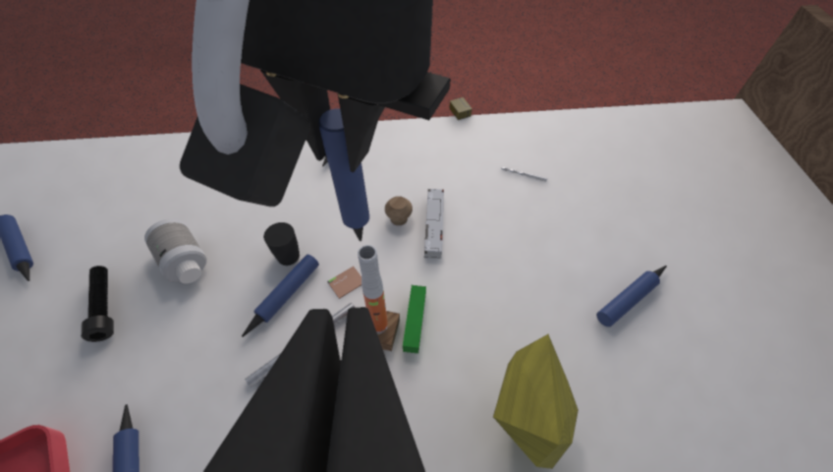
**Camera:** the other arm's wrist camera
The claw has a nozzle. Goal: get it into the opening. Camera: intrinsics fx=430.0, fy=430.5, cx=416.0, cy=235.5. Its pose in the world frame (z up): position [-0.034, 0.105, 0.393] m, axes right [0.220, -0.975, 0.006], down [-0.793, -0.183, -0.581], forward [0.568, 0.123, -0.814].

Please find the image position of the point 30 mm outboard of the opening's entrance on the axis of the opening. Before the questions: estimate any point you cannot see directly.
(363, 226)
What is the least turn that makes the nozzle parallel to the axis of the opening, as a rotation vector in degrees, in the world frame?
[1, 0, 0]
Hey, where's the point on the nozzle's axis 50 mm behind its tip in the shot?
(350, 190)
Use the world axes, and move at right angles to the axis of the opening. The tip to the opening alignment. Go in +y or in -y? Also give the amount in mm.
-y, 3.3 mm
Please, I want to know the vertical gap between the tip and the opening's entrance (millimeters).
14.4 mm
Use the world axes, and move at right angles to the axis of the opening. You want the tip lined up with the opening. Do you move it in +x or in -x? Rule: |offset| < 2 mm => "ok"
ok
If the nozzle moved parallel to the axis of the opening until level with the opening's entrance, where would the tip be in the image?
(362, 251)
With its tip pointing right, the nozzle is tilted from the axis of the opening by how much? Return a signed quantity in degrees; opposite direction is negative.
1
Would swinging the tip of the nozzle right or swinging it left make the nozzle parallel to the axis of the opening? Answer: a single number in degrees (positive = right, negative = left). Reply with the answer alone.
-1
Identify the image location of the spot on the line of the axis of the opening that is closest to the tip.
(365, 240)
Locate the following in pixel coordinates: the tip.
(360, 240)
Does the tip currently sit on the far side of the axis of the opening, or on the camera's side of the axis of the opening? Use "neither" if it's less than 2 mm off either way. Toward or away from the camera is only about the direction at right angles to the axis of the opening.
neither
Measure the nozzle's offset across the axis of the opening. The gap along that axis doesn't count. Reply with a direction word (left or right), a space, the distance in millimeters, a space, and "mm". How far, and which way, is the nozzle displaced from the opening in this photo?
left 3.2 mm
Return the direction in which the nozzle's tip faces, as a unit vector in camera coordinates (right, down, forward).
[0.01, 0.59, 0.81]
